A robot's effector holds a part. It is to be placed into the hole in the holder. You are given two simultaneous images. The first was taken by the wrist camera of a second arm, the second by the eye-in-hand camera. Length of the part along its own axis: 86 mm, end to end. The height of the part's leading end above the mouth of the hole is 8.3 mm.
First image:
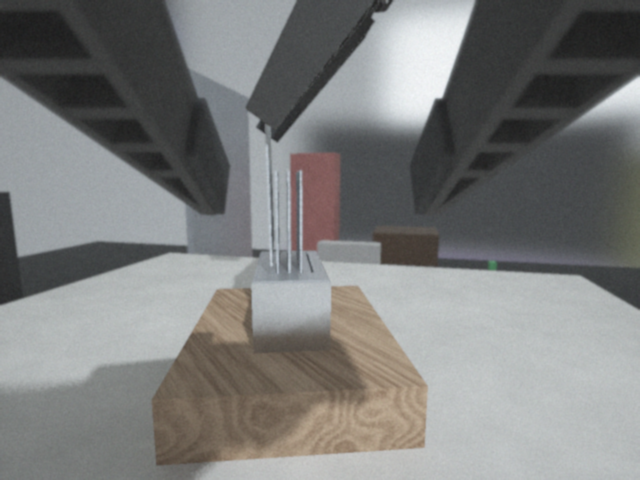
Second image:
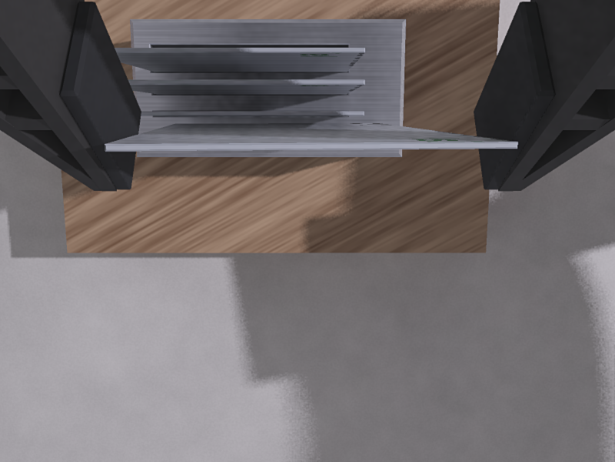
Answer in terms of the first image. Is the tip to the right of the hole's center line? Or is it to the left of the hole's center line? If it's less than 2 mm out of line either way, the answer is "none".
Left
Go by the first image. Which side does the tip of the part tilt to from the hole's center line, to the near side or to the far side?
Far side
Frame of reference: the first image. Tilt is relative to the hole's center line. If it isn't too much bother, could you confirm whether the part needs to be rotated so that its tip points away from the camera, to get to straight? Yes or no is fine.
No
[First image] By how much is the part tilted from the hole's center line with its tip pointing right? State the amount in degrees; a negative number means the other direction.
+1
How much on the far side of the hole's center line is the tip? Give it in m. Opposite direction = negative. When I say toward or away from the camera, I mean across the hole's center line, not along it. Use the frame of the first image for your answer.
-0.0085
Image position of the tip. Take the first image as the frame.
[272, 250]
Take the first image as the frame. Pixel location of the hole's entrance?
[309, 261]
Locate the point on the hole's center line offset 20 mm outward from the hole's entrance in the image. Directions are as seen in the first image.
[309, 227]
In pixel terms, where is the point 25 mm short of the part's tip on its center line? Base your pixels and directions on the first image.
[271, 205]
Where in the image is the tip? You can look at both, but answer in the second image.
[278, 125]
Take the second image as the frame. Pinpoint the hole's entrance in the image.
[249, 47]
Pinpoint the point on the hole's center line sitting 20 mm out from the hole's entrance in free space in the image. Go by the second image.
[241, 37]
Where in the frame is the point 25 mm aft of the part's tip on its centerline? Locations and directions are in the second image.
[285, 128]
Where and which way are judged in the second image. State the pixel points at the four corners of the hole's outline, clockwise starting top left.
[153, 44], [345, 44], [344, 49], [154, 49]
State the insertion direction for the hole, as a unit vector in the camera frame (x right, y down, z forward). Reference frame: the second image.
[0.00, -0.19, 0.98]
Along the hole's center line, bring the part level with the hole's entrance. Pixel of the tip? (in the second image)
[279, 124]
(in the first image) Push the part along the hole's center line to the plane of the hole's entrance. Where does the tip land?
[273, 264]
